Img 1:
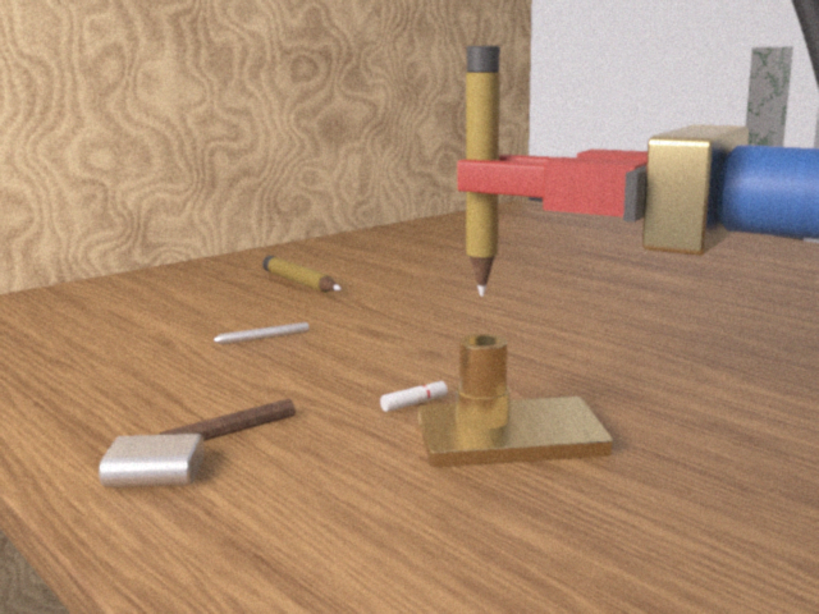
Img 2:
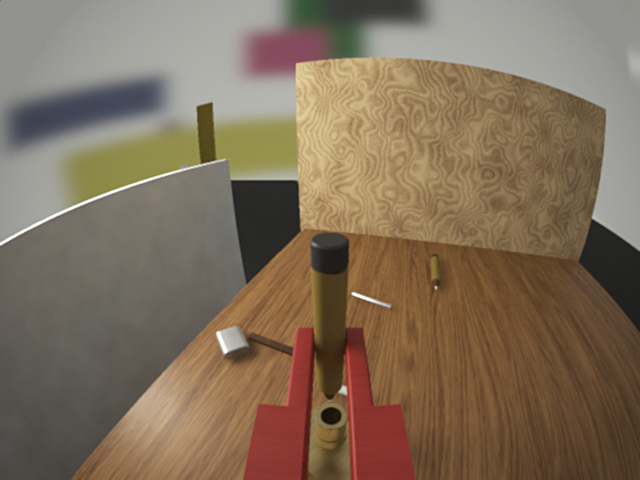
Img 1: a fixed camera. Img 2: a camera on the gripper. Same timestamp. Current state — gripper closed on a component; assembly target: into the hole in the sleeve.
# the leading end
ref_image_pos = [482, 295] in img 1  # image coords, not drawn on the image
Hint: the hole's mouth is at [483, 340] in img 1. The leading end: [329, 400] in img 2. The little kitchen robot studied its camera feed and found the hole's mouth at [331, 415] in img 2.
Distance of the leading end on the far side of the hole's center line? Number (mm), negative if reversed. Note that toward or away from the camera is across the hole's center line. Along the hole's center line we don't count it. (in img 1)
-1.1
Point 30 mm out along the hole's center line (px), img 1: [483, 291]
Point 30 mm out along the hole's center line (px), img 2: [331, 399]
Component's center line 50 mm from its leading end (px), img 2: [329, 364]
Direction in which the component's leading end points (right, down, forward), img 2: [0.01, 0.91, 0.42]
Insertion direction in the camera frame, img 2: [0.01, 0.91, 0.42]
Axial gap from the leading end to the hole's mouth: 28.1 mm
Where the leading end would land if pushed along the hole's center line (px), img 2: [329, 415]
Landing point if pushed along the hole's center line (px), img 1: [481, 341]
